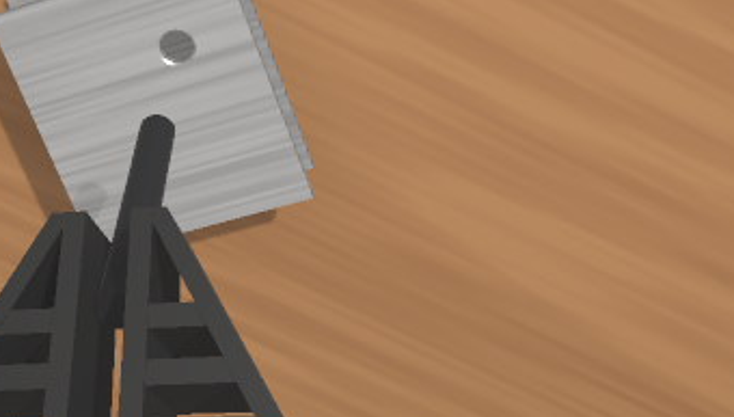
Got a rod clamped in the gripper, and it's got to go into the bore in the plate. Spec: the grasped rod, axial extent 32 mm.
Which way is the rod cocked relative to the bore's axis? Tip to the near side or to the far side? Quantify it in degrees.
4° to the near side
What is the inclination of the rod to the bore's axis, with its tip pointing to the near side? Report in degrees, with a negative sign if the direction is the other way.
+4
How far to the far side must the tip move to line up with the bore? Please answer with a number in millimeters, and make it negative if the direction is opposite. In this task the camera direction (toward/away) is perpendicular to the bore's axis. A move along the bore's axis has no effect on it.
-2
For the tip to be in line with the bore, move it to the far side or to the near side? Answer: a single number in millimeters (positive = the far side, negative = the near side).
-2
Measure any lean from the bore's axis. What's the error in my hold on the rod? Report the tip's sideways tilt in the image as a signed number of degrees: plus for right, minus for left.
-3°
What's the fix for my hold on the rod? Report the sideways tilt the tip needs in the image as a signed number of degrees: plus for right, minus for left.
3°
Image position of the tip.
[157, 130]
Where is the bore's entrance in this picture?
[176, 48]
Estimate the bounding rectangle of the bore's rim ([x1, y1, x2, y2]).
[159, 31, 193, 64]
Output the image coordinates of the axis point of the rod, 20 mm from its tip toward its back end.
[135, 231]
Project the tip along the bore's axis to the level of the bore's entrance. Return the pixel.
[179, 61]
